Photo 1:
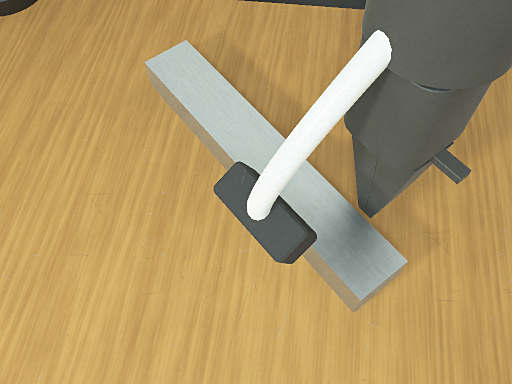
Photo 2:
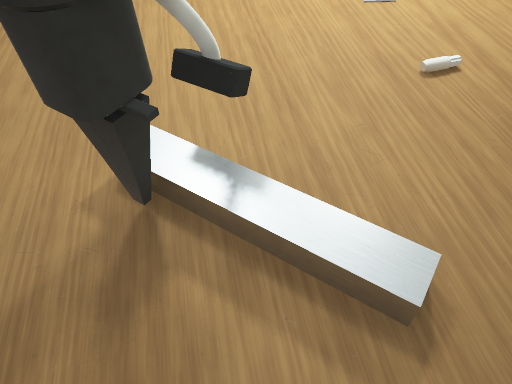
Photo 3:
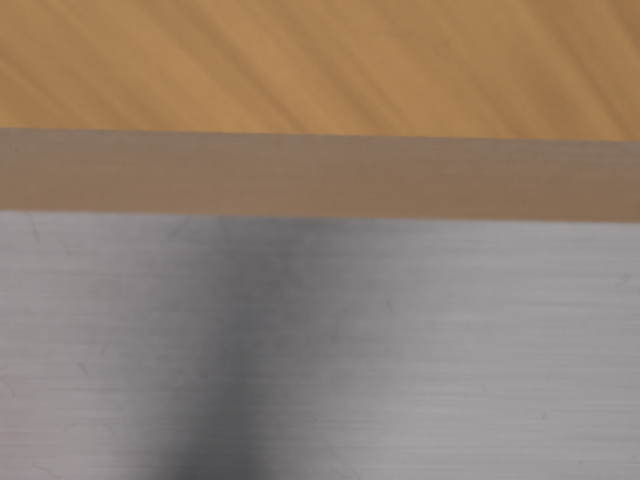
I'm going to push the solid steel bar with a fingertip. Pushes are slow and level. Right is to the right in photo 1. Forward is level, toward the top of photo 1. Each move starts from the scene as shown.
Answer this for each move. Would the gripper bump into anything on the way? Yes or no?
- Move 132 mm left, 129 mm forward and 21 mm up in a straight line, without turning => Yes
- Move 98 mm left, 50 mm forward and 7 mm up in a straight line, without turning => Yes
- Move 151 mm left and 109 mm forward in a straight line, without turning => Yes
